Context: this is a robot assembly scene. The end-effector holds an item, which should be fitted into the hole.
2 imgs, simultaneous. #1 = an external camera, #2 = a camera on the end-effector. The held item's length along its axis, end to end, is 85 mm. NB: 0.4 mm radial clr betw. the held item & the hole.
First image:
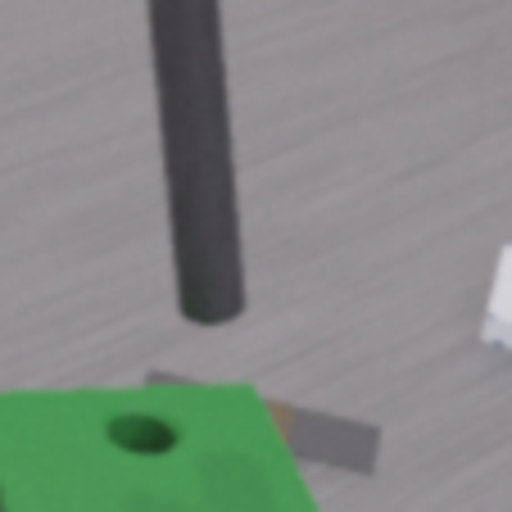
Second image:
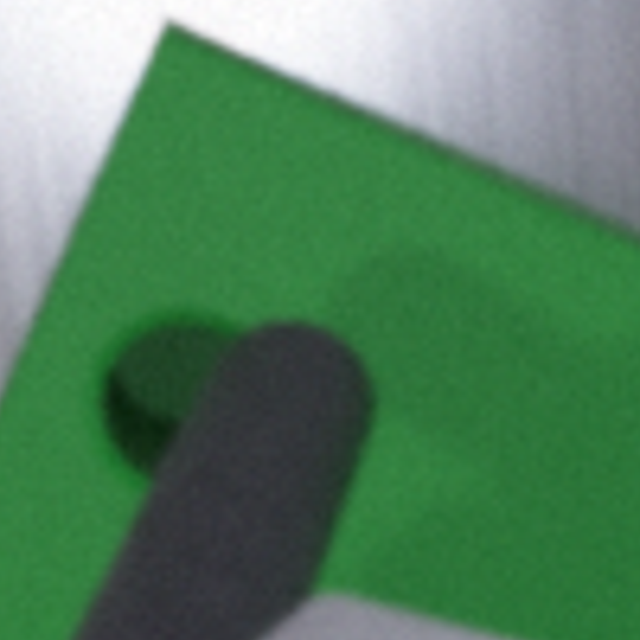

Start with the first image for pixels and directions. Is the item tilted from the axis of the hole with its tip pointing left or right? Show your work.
Tip at (212, 309)
50 mm back along its center line: (186, 40)
If it were straight, that would be at (260, 43)
The difference has a component of 73.4 px left
At about 6.36 px/mm, that's 73.4 / 6.36 = 11.5 mm
Its tail end leans asin(11.5 / 50) = 13° that way, so its tip points right
Answer: right
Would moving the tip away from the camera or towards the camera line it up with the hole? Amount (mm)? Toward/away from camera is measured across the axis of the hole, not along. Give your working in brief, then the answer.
Tip at (212, 309), hole at (142, 428)
Gap along the axis ≈ 27.7 mm
Pushed straight in, it lands at (188, 444)
Its miss has a component of 6.7 px towards the camera
Scale that way ≈ 3.4 px/mm
Offset = 6.7 / 3.4 = 2.0 mm
Answer: away, 2.0 mm
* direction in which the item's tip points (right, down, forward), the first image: [0.12, 0.91, 0.40]
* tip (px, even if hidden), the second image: (291, 400)
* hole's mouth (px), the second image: (183, 407)
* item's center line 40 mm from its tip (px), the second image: (199, 613)
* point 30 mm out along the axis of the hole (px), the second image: (182, 469)
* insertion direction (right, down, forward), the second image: [-0.02, -0.27, 0.96]
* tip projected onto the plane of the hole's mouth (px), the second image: (280, 350)
